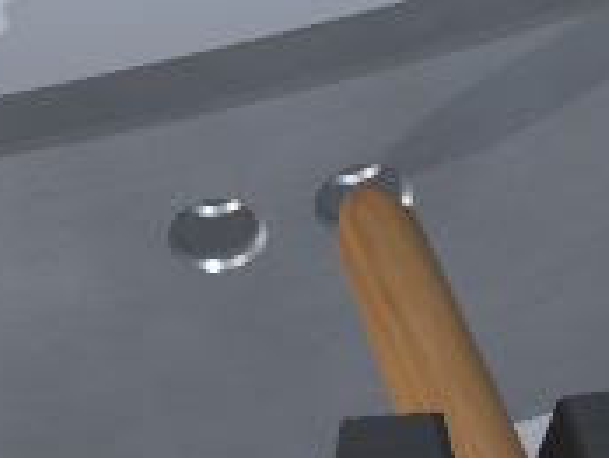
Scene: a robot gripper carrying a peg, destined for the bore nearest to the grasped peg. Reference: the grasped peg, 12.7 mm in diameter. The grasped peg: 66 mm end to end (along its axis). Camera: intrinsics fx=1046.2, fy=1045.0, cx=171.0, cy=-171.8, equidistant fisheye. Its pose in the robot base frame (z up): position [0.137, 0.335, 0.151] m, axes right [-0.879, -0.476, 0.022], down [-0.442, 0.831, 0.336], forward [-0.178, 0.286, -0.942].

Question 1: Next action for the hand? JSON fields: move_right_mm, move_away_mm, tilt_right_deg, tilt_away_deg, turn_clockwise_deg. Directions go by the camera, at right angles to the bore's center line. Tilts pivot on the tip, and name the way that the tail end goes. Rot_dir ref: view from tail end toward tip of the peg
{"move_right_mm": 0.0, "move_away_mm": 4.0, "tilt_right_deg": -5, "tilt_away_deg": -1, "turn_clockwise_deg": 0}
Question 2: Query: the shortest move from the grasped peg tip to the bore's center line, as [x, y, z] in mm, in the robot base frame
[-2.8, 2.8, 0.0]
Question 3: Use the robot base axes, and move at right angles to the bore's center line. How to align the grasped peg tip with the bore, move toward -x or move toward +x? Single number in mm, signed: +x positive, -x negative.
-2.8
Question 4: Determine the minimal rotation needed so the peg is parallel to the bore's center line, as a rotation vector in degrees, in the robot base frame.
[-2, 4, 0]
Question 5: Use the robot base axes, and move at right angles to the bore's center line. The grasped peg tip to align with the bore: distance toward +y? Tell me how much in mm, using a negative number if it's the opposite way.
2.8
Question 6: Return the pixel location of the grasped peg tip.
[364, 201]
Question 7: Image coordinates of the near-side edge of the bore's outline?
[355, 171]
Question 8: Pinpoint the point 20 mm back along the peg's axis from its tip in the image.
[401, 291]
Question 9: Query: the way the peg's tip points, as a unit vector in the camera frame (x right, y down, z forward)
[-0.11, -0.33, 0.94]
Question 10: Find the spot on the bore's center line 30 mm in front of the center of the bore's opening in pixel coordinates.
[401, 339]
